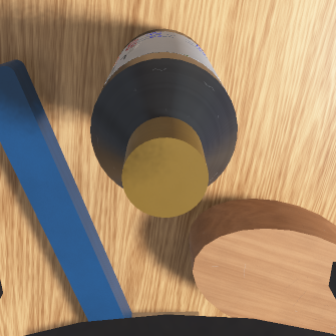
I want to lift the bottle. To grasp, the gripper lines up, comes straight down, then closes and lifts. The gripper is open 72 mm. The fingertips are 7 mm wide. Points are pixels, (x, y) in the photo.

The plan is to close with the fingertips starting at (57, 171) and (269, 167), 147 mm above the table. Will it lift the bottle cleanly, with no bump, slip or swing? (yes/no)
yes
